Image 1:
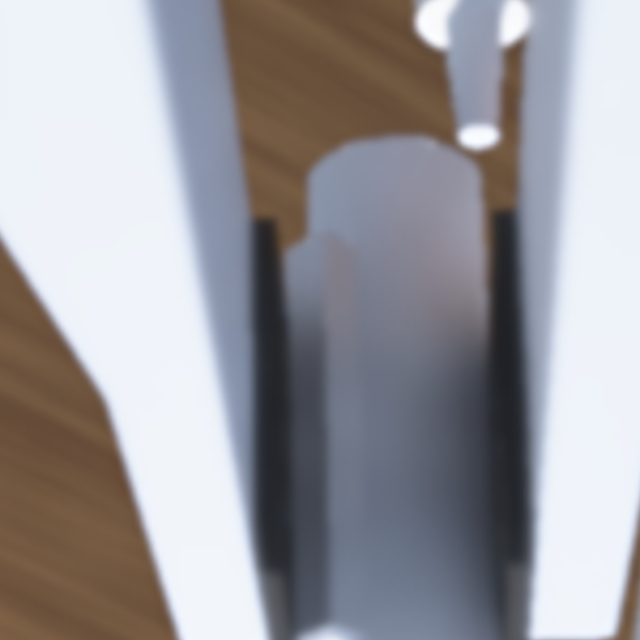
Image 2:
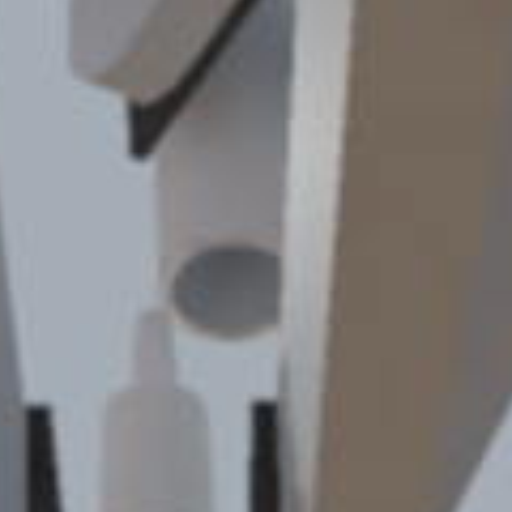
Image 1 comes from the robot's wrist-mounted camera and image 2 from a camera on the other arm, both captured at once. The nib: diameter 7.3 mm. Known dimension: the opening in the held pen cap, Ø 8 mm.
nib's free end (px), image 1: (478, 136)
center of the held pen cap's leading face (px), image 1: (394, 178)
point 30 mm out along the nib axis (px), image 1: (500, 614)
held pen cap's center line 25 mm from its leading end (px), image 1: (407, 581)
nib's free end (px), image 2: (152, 320)
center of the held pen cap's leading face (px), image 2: (233, 290)
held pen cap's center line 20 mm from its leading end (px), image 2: (224, 73)
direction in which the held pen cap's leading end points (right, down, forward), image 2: [0.02, 0.81, -0.58]
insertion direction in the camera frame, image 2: [0.02, 0.81, -0.58]
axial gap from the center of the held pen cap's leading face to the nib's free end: 3.4 mm
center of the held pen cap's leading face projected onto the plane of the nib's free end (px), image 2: (235, 330)
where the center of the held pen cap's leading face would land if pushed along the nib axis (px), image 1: (392, 126)
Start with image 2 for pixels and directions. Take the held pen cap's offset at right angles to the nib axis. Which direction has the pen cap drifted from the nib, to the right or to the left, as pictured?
It has drifted to the right.
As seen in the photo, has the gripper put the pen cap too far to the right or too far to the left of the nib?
It has put it too far to the right.
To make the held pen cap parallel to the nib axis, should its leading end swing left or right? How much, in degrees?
0.0°
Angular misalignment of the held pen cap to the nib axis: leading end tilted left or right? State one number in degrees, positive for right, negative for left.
0.0
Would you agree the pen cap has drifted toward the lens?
No
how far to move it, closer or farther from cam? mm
closer, 1.2 mm
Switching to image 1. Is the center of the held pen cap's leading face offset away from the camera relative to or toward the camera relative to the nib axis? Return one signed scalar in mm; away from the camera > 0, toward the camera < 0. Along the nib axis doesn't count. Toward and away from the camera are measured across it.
-1.5
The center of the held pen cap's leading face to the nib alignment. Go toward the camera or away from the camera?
away
